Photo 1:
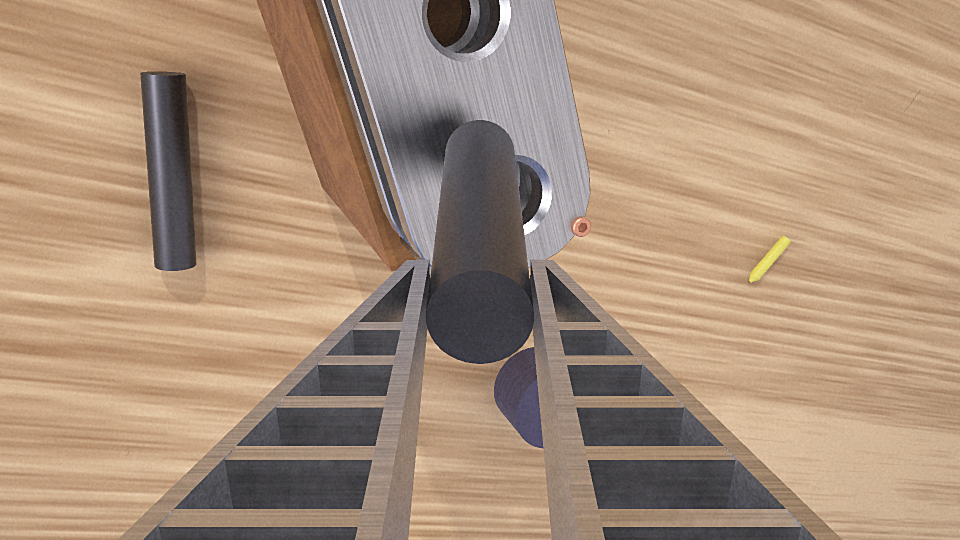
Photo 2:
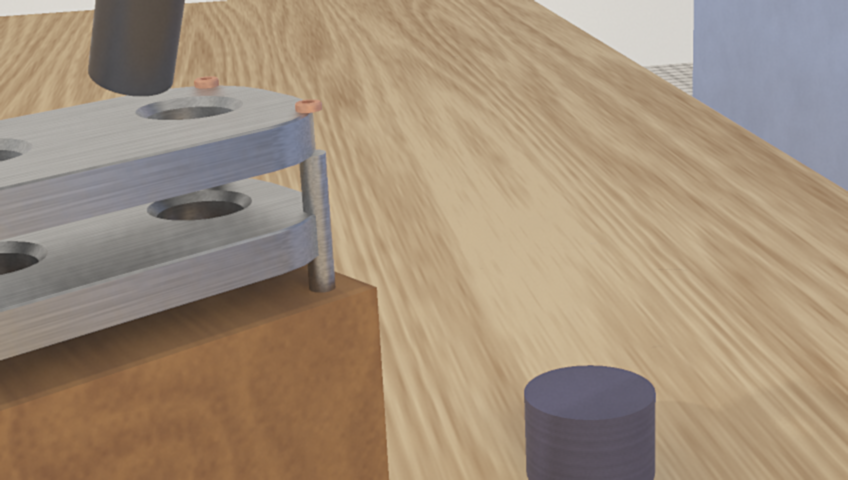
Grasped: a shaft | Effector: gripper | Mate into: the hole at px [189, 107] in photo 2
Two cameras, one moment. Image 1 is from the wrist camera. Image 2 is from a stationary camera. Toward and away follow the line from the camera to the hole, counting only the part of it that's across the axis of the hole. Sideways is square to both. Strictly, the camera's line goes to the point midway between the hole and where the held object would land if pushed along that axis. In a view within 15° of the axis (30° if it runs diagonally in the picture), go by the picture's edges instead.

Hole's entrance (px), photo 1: (512, 197)

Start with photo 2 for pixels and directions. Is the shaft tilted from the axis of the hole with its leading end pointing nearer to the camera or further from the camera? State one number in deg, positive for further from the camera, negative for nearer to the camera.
18.2
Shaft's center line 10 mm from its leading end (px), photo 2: (137, 22)

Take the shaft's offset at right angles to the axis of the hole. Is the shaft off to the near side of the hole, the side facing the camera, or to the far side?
near
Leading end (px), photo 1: (479, 153)
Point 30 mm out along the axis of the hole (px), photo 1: (571, 231)
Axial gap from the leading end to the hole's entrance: 9.5 mm
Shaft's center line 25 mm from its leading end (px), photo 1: (479, 197)

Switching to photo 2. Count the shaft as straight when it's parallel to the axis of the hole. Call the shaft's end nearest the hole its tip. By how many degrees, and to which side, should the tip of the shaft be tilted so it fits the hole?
12.4° to the right
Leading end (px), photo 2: (130, 75)
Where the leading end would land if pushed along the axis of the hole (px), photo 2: (137, 129)
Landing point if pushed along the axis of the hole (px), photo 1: (464, 146)

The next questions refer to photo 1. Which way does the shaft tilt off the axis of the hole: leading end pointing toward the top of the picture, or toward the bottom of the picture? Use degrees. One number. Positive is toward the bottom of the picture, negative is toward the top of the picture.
-17.1

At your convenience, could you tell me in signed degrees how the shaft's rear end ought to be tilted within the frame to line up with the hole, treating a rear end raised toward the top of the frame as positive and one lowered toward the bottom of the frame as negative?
+17.1°
